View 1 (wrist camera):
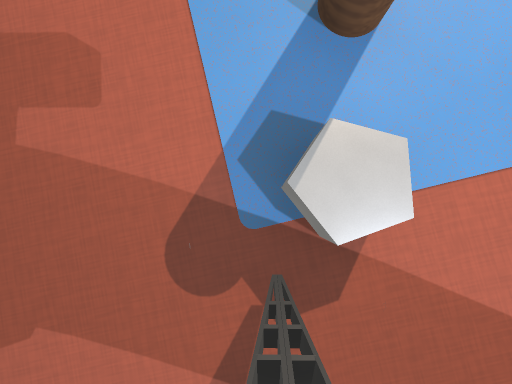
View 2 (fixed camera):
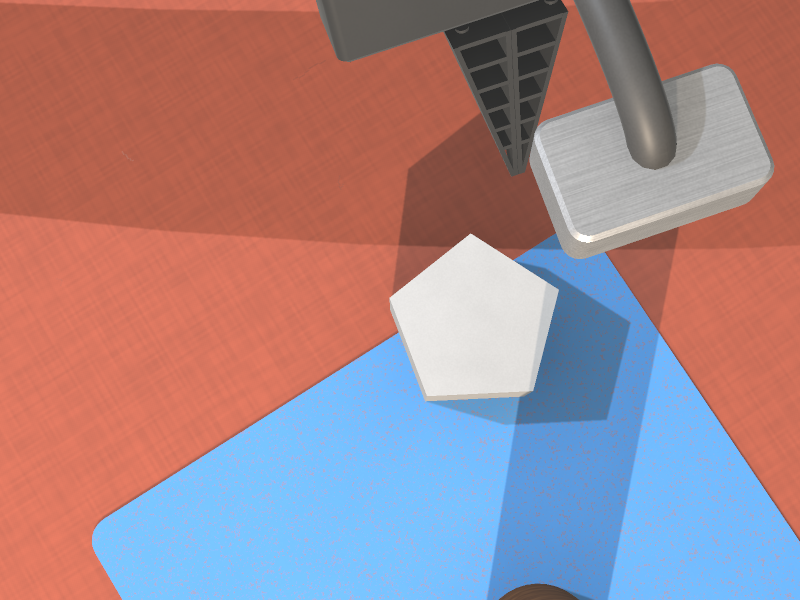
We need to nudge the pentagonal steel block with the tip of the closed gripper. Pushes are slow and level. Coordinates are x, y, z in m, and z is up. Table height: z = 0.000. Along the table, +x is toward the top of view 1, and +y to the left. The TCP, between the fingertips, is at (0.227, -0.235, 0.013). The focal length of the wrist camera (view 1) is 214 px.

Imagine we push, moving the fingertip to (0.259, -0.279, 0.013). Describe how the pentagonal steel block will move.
It slides, and turns counterclockwise by about 15° (seen from above).

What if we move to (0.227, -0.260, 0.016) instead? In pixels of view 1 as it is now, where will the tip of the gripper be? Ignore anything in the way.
(317, 280)

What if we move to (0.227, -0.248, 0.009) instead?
(296, 276)

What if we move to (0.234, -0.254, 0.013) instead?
(307, 266)

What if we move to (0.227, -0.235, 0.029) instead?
(279, 287)

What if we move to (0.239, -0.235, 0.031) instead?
(279, 265)

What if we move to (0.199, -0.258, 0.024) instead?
(320, 336)
